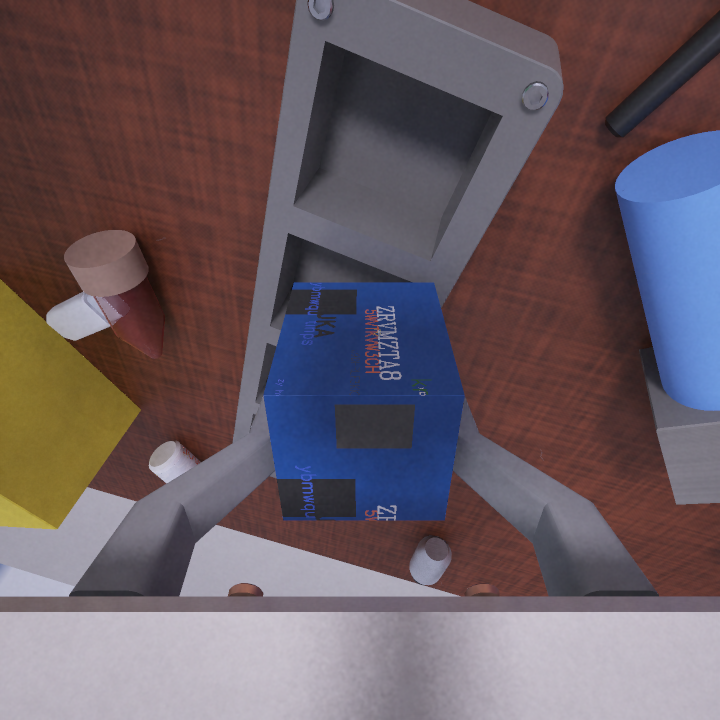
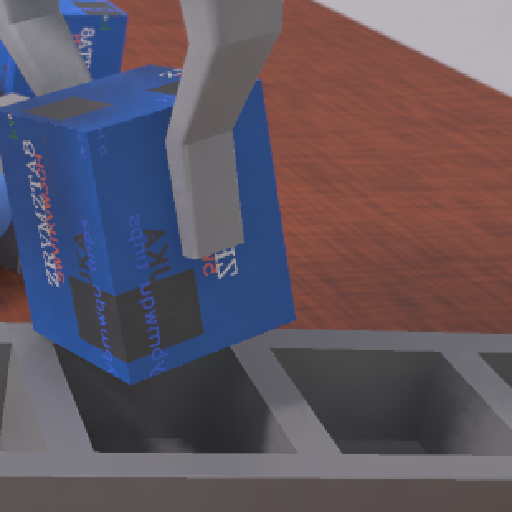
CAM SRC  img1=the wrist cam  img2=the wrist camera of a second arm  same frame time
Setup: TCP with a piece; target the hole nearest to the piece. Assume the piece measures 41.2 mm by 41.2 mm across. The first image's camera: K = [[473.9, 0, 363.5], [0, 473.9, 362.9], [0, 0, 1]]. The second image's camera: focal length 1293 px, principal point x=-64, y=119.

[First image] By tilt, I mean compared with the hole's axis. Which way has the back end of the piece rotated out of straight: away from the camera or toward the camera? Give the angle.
Toward the camera, 15.2°
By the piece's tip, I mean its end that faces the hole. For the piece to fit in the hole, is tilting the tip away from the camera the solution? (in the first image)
No
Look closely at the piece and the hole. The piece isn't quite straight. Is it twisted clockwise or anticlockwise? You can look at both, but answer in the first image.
anticlockwise
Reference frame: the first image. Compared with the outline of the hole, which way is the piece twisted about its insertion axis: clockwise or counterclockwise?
It's twisted counterclockwise.
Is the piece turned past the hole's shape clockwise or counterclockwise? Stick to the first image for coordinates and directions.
counterclockwise
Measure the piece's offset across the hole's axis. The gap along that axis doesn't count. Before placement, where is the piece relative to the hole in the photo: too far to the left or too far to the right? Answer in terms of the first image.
It's too far to the right.
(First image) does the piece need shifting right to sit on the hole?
no
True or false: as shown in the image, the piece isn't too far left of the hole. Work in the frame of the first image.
True
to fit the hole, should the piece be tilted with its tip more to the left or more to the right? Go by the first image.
right
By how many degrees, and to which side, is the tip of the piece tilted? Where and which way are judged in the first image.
9.4° to the left
